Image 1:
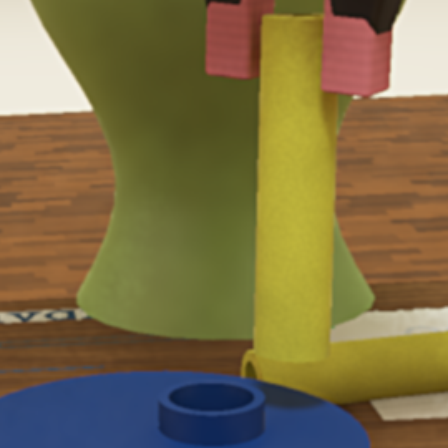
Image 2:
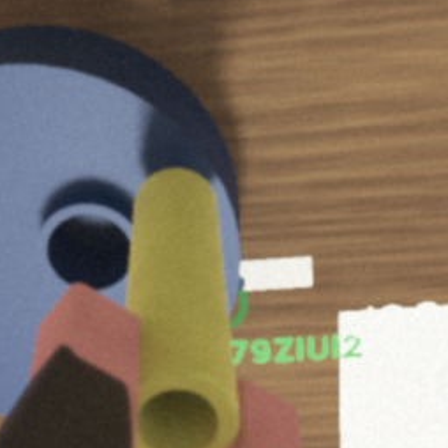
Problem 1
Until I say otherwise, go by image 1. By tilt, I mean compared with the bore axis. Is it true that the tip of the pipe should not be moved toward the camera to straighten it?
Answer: Yes
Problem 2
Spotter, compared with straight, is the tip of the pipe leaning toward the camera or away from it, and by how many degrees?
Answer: Toward the camera, 4°
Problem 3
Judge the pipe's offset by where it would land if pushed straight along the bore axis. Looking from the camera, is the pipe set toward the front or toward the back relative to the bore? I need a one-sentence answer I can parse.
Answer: It is set toward the back.
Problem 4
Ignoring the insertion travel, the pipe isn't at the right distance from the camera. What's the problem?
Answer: It's too far from the camera.
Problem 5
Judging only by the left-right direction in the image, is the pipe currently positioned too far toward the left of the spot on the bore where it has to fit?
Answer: No
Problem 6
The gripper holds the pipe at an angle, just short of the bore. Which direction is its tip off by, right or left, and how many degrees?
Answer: Left, 2 degrees
